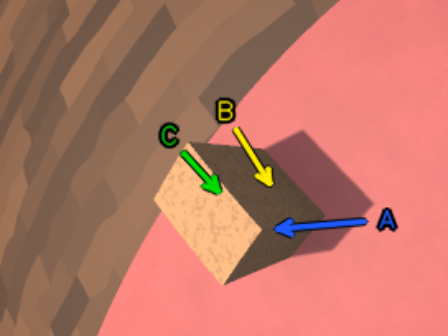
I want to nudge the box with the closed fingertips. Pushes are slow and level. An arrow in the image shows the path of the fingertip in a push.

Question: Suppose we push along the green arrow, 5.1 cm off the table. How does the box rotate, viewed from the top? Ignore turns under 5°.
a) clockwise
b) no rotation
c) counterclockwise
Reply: b
